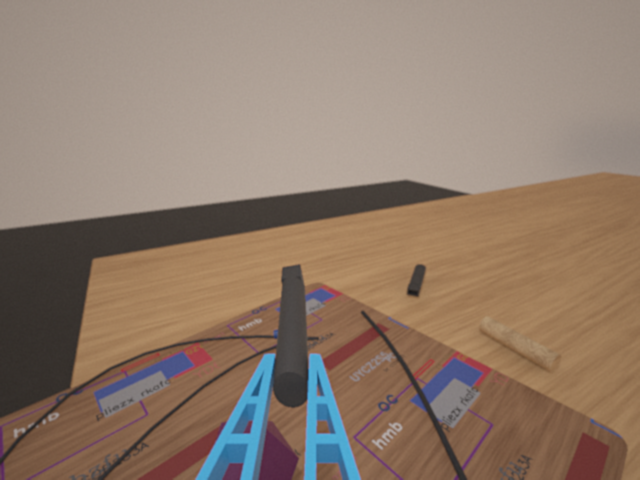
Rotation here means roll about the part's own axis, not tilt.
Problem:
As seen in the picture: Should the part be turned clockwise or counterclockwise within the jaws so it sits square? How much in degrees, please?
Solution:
Clockwise, 9.1°
